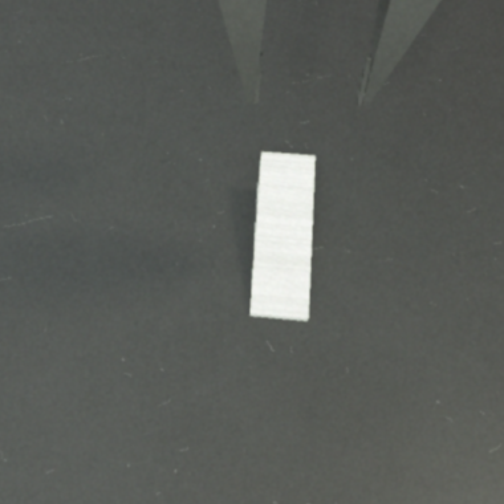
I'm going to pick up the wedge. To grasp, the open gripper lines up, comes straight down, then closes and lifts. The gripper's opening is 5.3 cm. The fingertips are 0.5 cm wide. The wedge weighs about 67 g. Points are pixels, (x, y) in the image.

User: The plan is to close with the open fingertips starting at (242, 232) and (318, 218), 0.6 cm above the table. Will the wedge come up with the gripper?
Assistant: Yes.
